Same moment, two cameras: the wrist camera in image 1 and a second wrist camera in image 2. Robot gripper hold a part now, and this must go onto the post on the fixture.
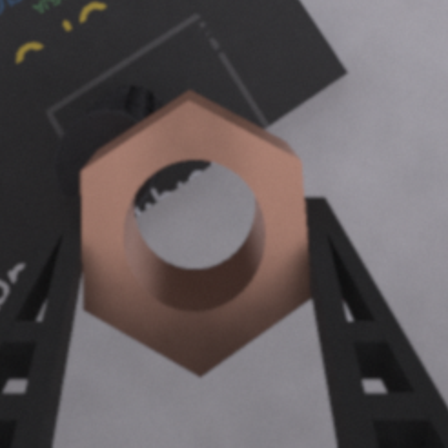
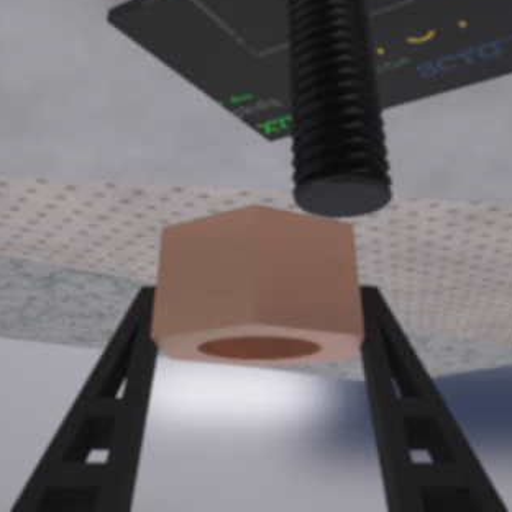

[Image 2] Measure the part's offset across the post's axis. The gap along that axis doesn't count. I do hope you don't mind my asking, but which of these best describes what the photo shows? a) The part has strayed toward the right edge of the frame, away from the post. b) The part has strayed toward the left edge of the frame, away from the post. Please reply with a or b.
b
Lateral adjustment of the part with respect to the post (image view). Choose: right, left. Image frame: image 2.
Right
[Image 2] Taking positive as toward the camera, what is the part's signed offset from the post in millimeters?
+6.8 mm
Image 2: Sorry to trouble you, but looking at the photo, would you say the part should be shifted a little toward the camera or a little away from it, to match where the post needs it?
away
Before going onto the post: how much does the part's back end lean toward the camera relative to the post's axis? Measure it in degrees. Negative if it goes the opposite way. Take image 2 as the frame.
0
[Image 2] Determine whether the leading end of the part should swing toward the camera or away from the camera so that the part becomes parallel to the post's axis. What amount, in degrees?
0 degrees
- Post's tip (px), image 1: (105, 163)
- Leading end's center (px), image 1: (194, 203)
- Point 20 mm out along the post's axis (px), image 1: (92, 184)
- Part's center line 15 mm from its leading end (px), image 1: (194, 224)
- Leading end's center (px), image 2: (259, 242)
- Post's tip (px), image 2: (342, 201)
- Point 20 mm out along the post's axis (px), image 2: (350, 292)
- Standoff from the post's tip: 11.5 mm
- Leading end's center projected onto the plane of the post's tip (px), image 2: (259, 191)
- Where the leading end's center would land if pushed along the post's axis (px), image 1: (194, 189)
